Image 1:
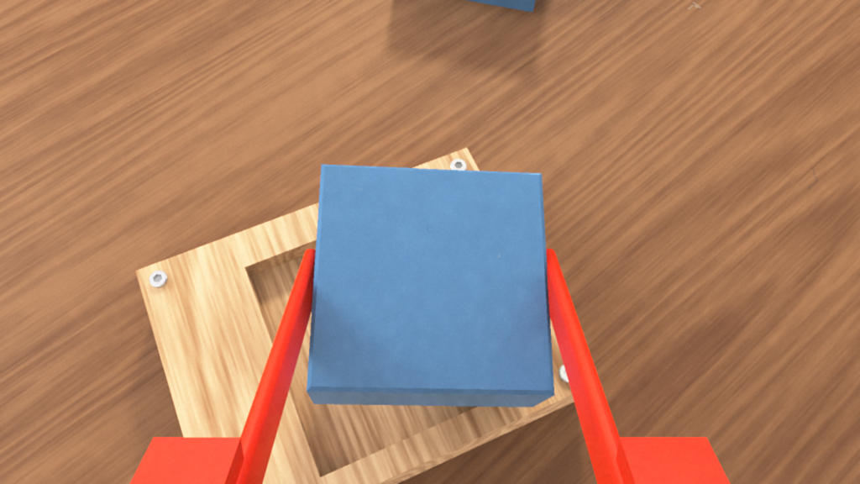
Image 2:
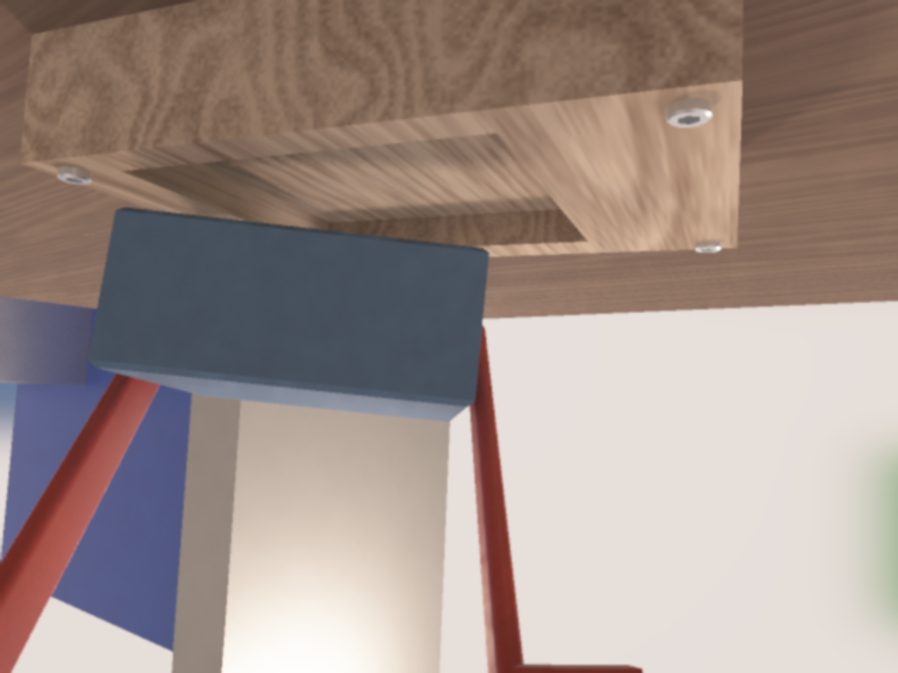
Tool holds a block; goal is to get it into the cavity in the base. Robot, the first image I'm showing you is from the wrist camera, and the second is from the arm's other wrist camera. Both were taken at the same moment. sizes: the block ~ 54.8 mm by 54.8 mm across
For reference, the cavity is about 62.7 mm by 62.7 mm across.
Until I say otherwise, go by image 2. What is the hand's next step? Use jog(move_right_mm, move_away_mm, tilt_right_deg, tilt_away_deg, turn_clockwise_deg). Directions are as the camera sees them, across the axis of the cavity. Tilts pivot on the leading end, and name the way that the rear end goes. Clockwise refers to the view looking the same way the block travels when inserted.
jog(10.1, -3.1, 4, 4, -24)

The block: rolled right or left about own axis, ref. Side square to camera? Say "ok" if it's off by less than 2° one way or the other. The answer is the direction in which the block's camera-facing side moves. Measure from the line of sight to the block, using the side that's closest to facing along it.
left
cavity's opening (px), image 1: (387, 321)
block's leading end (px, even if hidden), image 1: (425, 300)
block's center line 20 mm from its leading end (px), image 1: (431, 278)
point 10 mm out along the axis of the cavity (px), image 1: (385, 309)
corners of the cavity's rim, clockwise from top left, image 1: (244, 267), (443, 191), (539, 378), (320, 477)
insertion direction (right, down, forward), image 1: [-0.02, 0.41, 0.91]
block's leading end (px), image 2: (326, 271)
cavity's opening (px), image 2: (385, 211)
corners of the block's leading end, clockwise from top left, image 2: (125, 206), (483, 247), (460, 314), (220, 288)
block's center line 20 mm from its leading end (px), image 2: (312, 379)
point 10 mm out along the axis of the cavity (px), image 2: (383, 264)
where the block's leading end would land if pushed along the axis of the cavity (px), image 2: (330, 211)
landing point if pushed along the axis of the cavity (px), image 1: (424, 314)

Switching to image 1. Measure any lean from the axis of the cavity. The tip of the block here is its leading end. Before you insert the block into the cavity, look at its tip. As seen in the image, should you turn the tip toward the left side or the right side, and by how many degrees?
The right side, 3 degrees

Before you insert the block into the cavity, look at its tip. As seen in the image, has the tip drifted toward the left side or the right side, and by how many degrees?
The left side, 3 degrees
